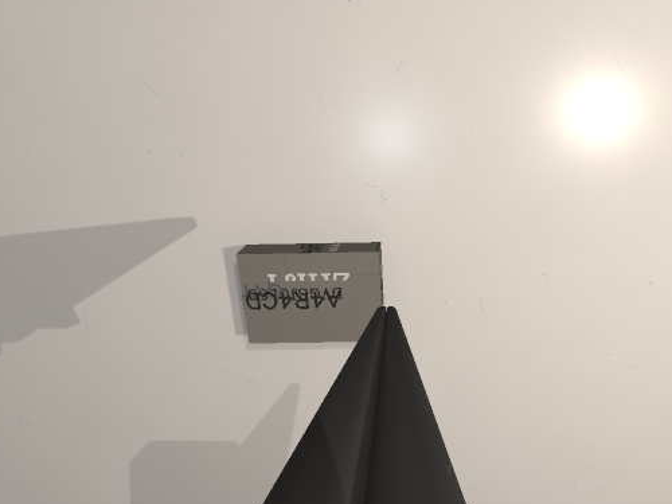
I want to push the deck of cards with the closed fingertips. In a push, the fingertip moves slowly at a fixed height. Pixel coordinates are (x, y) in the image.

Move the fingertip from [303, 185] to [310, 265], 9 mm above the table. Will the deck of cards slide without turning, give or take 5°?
Yes
